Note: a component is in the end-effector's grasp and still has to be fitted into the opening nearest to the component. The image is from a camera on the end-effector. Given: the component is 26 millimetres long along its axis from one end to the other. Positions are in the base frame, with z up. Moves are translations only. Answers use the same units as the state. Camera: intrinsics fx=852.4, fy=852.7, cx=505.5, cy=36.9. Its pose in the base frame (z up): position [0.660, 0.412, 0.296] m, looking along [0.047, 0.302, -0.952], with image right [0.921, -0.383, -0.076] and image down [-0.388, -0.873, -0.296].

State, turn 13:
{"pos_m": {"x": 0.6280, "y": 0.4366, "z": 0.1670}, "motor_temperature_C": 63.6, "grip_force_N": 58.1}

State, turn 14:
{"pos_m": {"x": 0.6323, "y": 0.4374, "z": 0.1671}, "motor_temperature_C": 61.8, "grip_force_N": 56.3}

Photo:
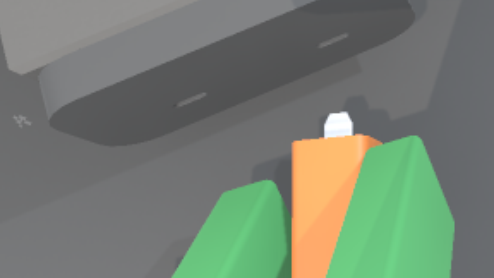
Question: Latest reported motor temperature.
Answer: 61.8 C
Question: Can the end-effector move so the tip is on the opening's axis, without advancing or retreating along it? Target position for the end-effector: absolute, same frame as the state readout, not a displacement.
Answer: {"x": 0.6362, "y": 0.4374, "z": 0.1730}
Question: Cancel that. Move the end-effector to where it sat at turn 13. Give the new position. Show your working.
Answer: Now at {"x": 0.6323, "y": 0.4374, "z": 0.1671}
Move by {"x": -0.0043, "y": -0.0008, "z": -0.0001}
x: 0.6323 - 0.0043 = 0.6280
y: 0.4374 - 0.0008 = 0.4366
z: 0.1671 - 0.0001 = 0.1670
=> {"x": 0.6280, "y": 0.4366, "z": 0.1670}
